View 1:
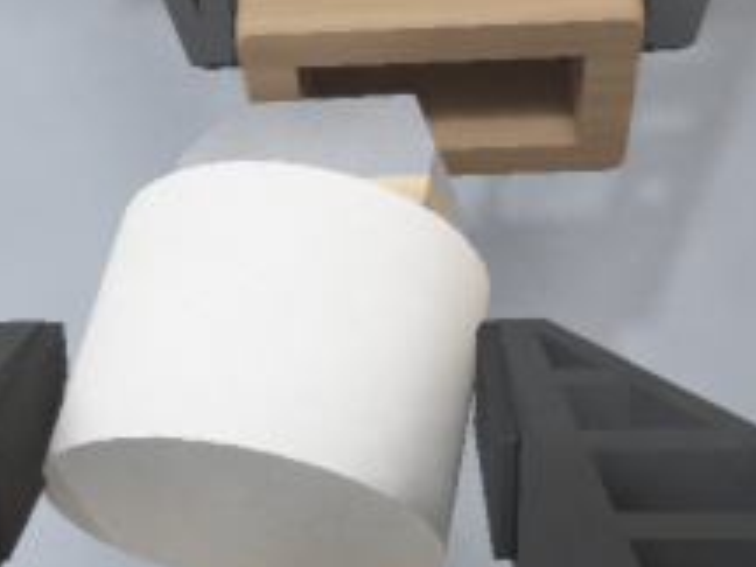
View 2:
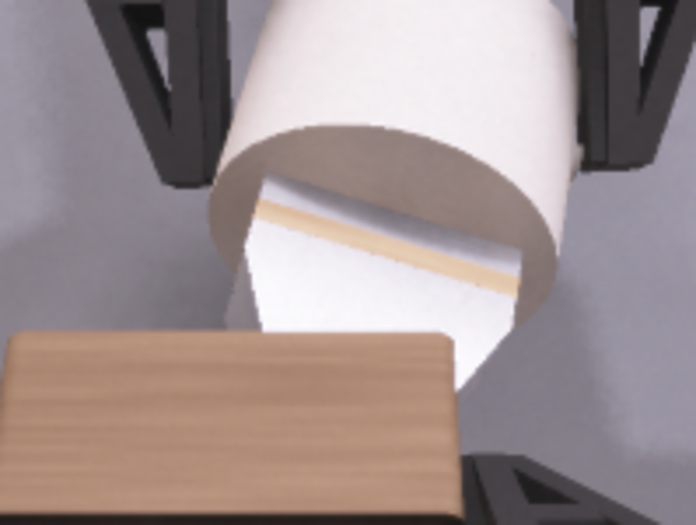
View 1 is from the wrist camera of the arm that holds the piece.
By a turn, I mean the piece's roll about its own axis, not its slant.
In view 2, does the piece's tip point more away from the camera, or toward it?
Toward

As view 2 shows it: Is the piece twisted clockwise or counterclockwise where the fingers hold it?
Clockwise
